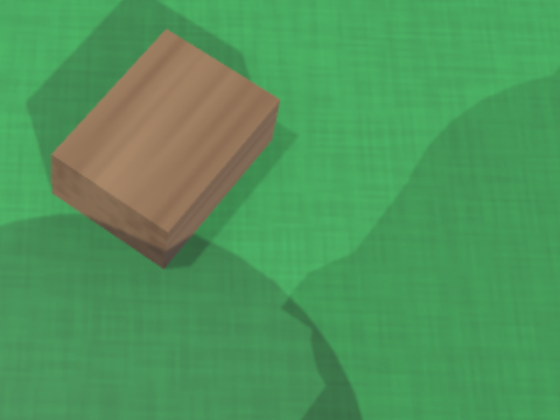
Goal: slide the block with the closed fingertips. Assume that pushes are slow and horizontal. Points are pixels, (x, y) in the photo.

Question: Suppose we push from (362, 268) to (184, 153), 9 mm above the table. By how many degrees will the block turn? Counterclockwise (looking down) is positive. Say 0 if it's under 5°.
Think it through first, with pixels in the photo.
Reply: In the photo, it goes mostly left.
The center of mass is at (165, 146). Projected to the push's height, it's at (165, 140).
The push's line passes through the center of mass.
Pushing left, through the center of mass, slides it with almost no turn.
Answer: 0
